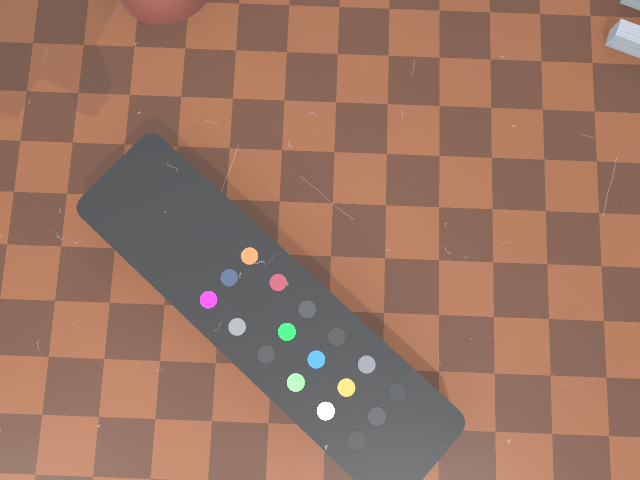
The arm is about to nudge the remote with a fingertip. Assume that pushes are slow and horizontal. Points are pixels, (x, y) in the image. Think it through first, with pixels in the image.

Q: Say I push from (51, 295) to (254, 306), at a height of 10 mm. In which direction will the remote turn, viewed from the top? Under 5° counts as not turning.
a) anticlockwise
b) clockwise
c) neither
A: Center of mass: (267, 311)
Looking along the push, its line passes 2 mm left of the center of mass.
The fingertip meets that side 51° from head-on, so it slides along it, and the force ends up left of the center of mass.
That turns it clockwise.
Answer: b
